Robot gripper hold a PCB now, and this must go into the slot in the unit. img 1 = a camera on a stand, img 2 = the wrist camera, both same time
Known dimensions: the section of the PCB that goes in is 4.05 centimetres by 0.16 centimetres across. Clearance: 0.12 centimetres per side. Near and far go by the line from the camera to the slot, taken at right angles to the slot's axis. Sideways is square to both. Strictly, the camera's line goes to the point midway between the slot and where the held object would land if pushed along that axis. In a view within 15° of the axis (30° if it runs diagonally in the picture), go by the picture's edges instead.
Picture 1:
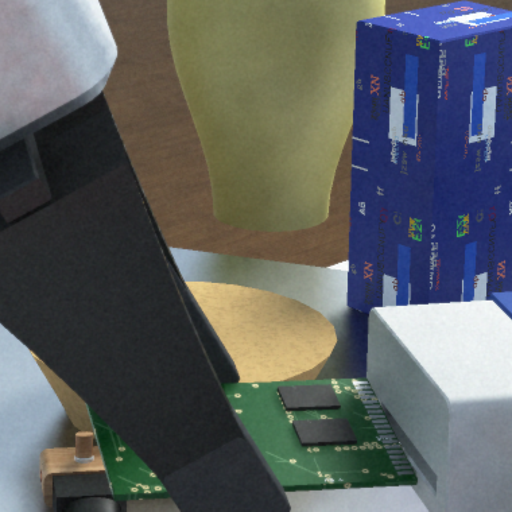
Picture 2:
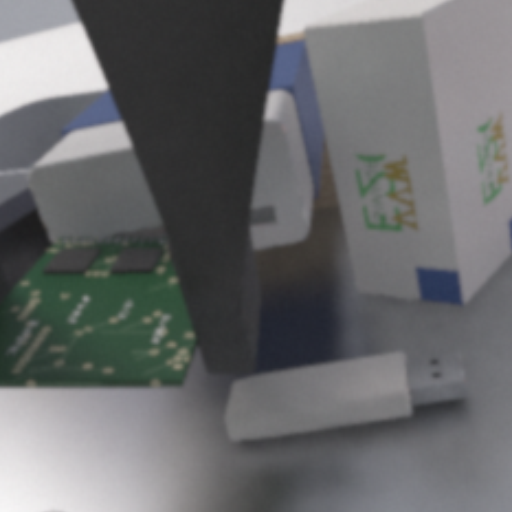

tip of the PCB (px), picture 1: (391, 429)
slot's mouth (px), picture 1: (406, 445)
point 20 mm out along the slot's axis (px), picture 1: (318, 452)
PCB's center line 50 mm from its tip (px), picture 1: (174, 439)
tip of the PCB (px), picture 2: (146, 240)
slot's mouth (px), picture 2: (186, 230)
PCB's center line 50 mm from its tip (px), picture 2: (86, 336)
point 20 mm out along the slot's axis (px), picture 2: (170, 265)
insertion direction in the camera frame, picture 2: [0.00, -0.47, 0.88]
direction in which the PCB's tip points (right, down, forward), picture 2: [-0.01, -0.43, 0.90]
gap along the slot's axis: 0.3 mm
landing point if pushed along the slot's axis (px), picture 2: (146, 239)
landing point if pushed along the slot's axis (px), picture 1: (392, 429)
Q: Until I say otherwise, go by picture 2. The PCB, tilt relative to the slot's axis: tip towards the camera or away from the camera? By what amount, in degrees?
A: away, 2°
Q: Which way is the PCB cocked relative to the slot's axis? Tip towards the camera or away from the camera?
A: away
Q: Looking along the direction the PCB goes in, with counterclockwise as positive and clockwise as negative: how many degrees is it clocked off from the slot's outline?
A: -11°
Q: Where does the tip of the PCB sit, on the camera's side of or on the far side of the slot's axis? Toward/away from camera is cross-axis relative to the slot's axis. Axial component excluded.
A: far side
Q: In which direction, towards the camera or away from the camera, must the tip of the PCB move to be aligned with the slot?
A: towards
